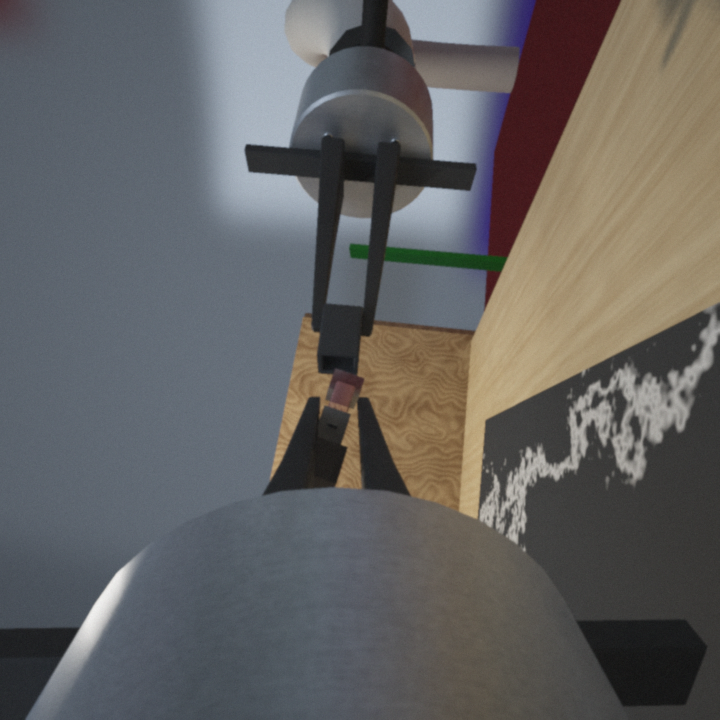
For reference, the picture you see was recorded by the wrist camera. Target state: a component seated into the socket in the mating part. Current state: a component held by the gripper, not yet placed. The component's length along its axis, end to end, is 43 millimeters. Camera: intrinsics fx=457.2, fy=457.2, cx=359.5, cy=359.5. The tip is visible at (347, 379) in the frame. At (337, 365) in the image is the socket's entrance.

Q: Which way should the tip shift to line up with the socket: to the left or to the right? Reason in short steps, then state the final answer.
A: Tip at (347, 379), socket at (337, 365)
Gap along the axis ≈ 6.3 mm
Pushed straight in, it lands at (349, 365)
Its miss has a component of 11.5 px to the right
Scale that way ≈ 2.53 px/mm
Offset = 11.5 / 2.53 = 4.5 mm
So: Left
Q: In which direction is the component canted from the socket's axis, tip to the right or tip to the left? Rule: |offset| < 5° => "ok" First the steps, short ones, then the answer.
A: Tip at (347, 379)
30 mm back along its center line: (323, 451)
If it were straight, that would be at (340, 453)
The difference has a component of 17.0 px to the left
At about 2.82 px/mm, that's 17.0 / 2.82 = 6.0 mm
Its tail end leans asin(6.0 / 30) = 12° that way, so its tip points to the right
So: Right
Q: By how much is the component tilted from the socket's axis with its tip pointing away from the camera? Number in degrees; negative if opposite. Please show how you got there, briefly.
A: If it were straight, the component would be seen about 62° from end-on
It's seen about 64° from end-on
Its tail end leans 64 - 62 = 2° further from the camera, so its tip points nearer to the camera
So: -2
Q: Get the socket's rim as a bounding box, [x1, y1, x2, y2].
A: [322, 356, 353, 374]
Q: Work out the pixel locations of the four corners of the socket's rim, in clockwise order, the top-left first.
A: (322, 356), (353, 358), (352, 374), (322, 371)
